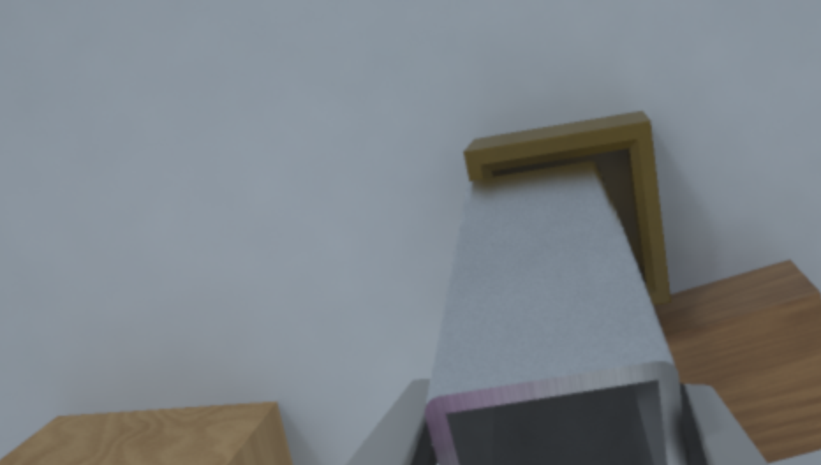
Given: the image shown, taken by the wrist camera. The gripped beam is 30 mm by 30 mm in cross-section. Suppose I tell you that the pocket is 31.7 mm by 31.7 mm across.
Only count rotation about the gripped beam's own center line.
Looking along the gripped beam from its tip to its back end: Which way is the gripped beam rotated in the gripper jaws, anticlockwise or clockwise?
Clockwise
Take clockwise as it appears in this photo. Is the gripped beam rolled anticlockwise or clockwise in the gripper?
Anticlockwise
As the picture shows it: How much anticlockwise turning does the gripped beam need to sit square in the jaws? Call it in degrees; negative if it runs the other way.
-10
